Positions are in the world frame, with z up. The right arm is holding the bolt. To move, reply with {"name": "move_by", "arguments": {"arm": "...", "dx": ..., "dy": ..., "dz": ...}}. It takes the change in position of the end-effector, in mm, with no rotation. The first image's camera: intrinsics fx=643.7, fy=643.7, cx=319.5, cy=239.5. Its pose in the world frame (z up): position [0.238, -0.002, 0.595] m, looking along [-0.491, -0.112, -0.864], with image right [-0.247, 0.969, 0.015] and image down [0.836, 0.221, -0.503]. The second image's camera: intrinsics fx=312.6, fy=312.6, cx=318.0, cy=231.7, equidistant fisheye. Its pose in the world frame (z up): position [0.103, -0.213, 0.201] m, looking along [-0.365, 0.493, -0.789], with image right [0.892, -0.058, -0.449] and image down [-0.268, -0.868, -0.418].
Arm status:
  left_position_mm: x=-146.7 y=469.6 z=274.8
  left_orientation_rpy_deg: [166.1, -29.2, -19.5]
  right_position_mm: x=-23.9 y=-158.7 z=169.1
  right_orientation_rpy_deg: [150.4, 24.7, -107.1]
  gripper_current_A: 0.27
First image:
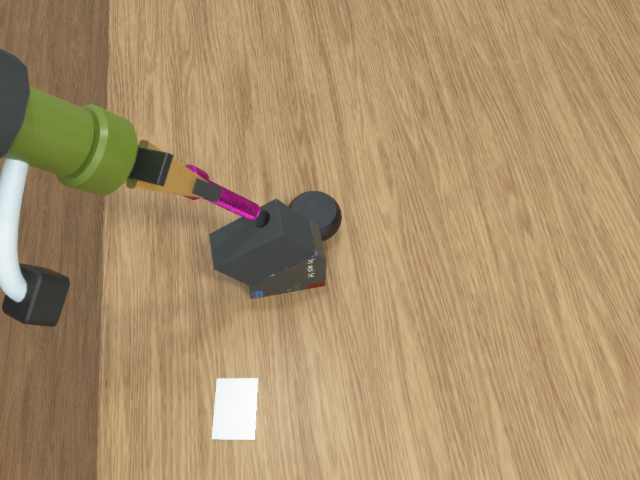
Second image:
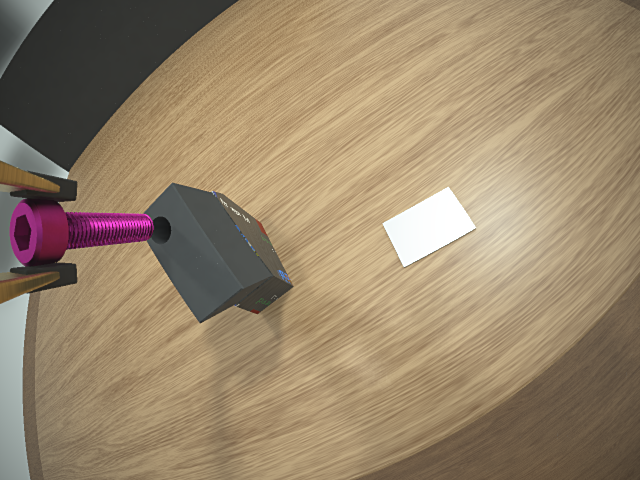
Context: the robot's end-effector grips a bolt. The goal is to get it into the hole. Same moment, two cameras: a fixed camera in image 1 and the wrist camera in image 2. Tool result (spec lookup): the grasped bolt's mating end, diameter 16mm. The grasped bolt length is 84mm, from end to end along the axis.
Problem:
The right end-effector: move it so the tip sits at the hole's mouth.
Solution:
{"name": "move_by", "arguments": {"arm": "right", "dx": -3.1, "dy": 5.9, "dz": -13.8}}

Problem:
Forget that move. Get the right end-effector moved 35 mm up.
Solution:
{"name": "move_by", "arguments": {"arm": "right", "dx": 0.0, "dy": 0.0, "dz": 35.0}}
